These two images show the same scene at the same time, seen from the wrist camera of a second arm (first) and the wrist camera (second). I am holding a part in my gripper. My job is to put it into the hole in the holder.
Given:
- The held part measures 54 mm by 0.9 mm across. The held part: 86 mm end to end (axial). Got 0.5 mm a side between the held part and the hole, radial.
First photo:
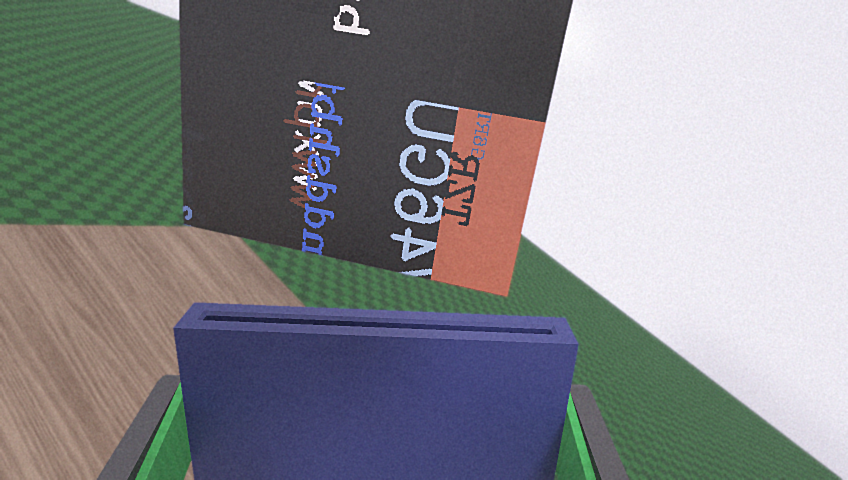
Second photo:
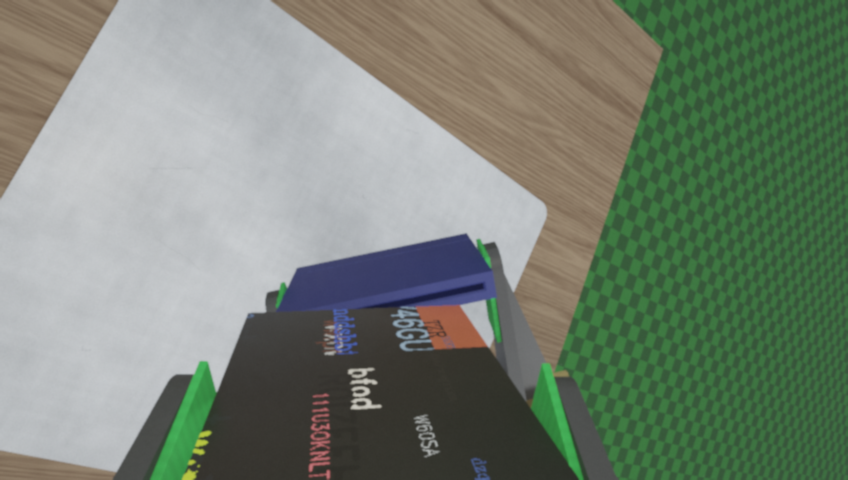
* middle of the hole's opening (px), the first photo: (379, 322)
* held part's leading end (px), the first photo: (338, 258)
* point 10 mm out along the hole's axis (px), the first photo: (381, 264)
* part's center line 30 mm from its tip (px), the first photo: (357, 62)
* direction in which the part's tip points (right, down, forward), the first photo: [-0.14, 0.92, 0.36]
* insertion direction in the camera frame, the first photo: [-0.05, 0.93, 0.36]
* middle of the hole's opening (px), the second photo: (386, 306)
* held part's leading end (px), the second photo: (357, 310)
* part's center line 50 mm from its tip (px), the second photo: (373, 415)
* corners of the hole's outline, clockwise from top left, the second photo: (289, 324), (481, 283), (482, 290), (290, 330)
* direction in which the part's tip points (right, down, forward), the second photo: [-0.17, -0.23, 0.96]
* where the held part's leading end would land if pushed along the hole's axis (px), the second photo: (358, 298)
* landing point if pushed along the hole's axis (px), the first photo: (339, 307)
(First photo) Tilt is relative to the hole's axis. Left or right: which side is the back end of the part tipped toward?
Right
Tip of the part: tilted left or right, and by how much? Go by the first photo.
Left by 5°
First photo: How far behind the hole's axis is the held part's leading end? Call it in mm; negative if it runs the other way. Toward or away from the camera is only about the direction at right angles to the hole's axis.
5
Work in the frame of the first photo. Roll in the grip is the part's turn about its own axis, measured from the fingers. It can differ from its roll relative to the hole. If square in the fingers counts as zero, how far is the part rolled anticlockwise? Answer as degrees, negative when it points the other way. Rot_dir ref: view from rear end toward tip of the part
0
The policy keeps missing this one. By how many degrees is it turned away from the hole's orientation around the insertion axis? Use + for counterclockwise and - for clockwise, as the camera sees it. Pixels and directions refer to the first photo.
-12°
